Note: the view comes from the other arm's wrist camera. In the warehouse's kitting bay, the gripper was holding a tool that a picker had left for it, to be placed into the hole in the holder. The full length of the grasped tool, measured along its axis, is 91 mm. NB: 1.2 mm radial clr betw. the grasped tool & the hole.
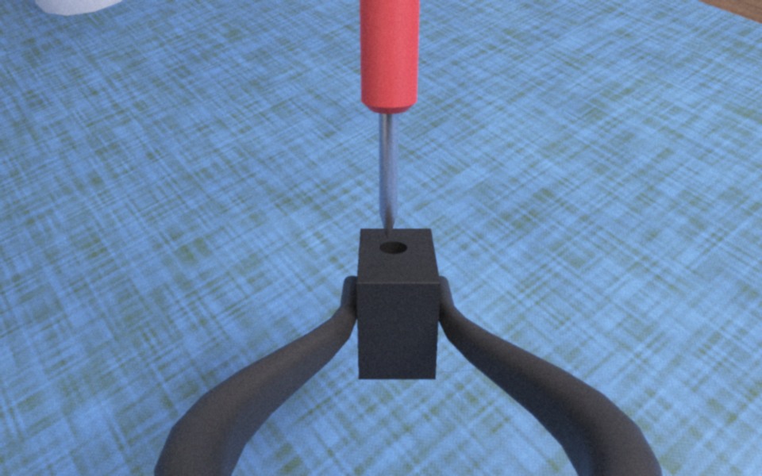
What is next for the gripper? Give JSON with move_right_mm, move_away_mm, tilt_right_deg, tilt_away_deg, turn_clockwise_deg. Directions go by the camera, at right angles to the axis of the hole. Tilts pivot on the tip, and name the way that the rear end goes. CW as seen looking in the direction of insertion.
{"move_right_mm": 1.3, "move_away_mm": -1.0, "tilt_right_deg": 0, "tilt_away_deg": 0, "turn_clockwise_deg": 0}
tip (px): (388, 237)
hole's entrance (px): (393, 247)
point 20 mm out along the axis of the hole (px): (394, 173)
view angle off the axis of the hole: 63°
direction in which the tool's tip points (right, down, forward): [0.00, 0.90, 0.44]
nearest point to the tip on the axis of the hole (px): (393, 239)
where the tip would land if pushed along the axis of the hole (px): (388, 245)
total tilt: 0°
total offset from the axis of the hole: 1.6 mm
